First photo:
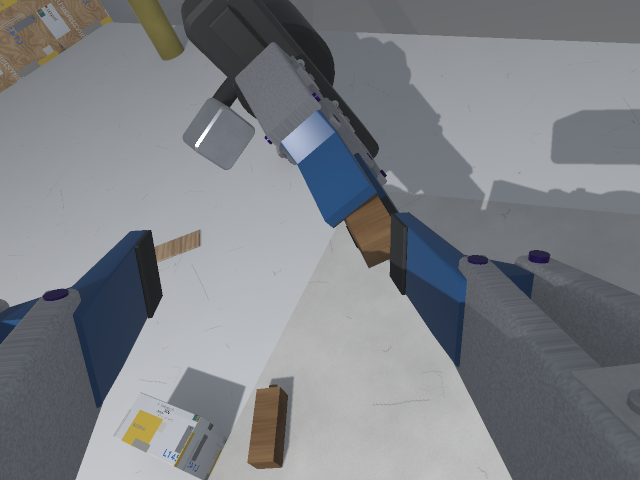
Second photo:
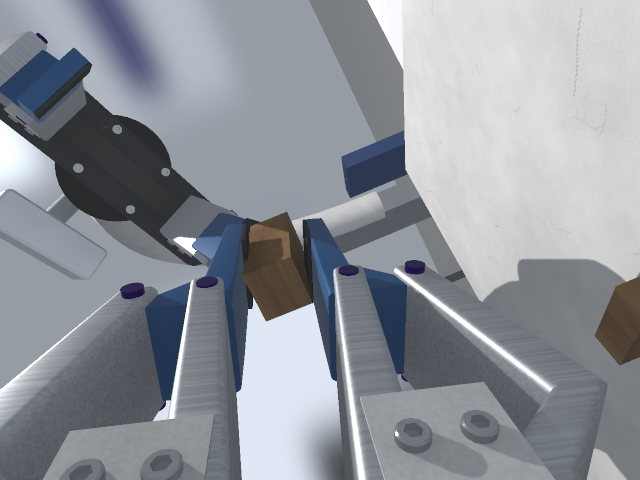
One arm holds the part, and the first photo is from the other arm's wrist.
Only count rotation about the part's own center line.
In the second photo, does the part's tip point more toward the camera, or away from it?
Away

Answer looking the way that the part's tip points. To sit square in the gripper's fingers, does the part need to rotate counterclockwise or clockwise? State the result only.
Clockwise
